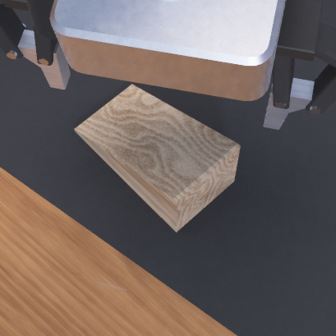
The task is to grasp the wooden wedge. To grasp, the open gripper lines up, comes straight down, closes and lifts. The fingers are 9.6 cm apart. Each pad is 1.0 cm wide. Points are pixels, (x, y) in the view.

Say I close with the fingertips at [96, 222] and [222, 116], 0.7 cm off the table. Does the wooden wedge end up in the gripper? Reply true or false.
true
